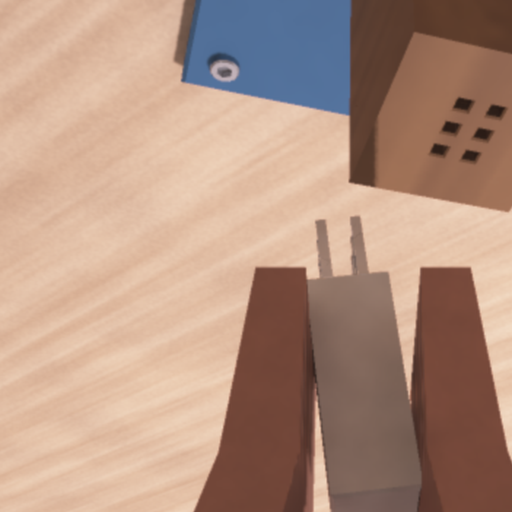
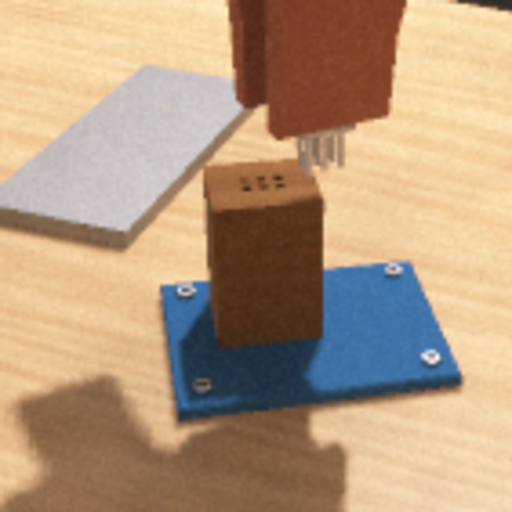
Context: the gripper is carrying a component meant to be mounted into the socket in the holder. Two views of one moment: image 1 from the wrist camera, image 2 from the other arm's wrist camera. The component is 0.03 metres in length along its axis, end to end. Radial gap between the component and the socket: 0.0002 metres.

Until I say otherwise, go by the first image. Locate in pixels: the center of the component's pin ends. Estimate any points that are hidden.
(338, 240)
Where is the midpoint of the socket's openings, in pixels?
(466, 132)
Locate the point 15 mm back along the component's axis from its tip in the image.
(356, 368)
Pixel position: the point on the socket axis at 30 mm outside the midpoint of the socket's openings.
(484, 392)
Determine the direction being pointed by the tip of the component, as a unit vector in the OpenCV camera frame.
[-0.13, -0.87, 0.48]
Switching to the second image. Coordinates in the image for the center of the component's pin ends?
(320, 167)
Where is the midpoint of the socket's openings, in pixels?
(262, 183)
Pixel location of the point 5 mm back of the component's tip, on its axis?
(320, 143)
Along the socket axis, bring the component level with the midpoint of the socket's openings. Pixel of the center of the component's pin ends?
(320, 205)
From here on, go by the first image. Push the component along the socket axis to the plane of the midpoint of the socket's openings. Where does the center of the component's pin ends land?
(339, 174)
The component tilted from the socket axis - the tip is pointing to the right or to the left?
left
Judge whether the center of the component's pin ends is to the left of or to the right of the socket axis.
left
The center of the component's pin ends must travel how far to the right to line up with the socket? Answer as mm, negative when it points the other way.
13.5
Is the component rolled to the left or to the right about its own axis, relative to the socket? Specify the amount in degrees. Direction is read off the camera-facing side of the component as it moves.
16° left
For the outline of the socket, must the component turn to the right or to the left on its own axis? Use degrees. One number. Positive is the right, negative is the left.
16
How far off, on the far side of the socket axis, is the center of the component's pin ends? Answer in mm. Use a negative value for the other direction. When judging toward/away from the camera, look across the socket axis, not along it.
6.1
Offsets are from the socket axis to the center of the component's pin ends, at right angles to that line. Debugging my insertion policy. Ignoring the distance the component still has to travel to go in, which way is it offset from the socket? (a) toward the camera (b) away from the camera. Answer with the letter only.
b
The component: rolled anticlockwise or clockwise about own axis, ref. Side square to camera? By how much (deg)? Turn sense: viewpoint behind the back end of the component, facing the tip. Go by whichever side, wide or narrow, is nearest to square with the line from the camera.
3° clockwise
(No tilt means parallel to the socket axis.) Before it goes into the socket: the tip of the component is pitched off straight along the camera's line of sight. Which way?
Toward the lens
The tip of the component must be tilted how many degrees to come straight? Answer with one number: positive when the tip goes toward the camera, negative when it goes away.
-2°
